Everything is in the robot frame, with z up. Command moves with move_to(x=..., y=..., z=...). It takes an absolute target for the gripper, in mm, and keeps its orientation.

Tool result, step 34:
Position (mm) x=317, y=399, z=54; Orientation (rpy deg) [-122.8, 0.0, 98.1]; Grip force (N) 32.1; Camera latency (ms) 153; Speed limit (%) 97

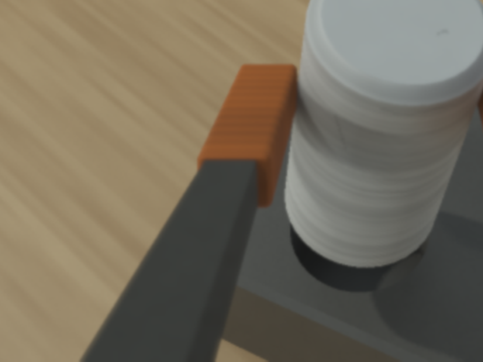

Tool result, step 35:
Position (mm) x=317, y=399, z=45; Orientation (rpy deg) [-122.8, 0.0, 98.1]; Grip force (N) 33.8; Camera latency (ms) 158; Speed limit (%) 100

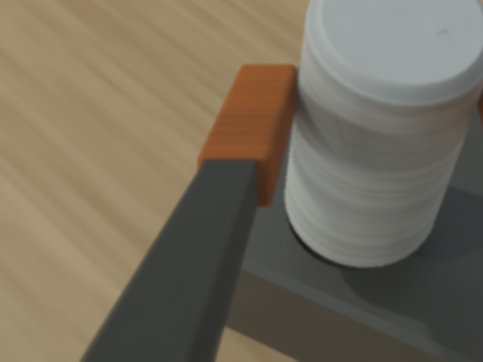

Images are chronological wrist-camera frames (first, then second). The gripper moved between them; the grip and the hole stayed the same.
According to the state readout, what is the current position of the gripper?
x=317, y=399, z=45
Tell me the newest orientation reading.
[-122.8, 0.0, 98.1]
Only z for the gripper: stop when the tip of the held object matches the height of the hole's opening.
move_to(x=317, y=399, z=37)
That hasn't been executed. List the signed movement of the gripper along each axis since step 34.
x=0, y=0, z=-9
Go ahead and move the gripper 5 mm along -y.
move_to(x=317, y=394, z=45)
